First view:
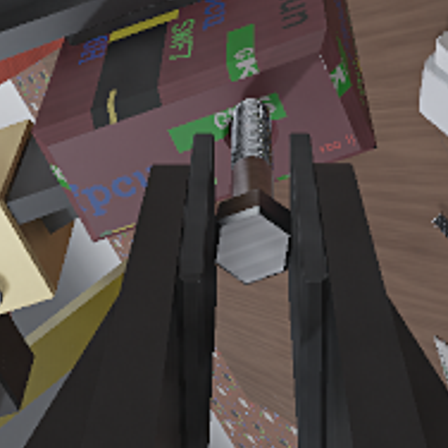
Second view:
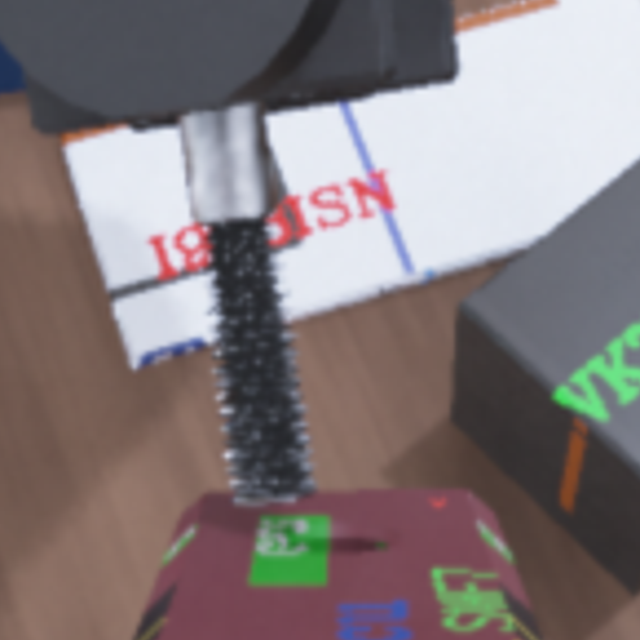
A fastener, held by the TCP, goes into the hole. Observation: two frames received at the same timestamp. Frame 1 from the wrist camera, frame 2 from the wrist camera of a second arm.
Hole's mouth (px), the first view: (250, 132)
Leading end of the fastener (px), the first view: (251, 115)
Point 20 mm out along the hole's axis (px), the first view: (251, 264)
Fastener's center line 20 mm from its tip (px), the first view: (252, 221)
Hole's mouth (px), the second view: (337, 537)
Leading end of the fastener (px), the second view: (274, 497)
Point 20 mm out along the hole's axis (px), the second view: (333, 67)
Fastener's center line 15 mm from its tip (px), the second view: (227, 155)
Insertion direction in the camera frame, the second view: [0.01, 0.98, 0.21]
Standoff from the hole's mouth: 1.5 mm
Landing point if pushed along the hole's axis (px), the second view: (275, 531)
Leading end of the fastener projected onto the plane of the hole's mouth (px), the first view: (251, 107)

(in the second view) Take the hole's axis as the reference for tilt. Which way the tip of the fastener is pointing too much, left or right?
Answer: It points too much to the right.

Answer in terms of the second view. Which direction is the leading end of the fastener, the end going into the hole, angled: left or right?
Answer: right

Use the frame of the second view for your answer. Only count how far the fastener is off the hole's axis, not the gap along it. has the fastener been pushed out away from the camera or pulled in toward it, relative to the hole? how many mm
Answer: pushed out away from the camera, 1.3 mm

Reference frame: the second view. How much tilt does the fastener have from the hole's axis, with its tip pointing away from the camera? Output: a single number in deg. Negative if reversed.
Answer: -2.9

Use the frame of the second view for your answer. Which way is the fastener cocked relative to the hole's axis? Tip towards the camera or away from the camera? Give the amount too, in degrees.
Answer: Towards, 2.9°

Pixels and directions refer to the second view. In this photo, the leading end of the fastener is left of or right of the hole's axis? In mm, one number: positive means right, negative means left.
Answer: -2.7

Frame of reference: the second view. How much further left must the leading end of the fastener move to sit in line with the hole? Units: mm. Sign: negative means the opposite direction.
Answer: -2.7
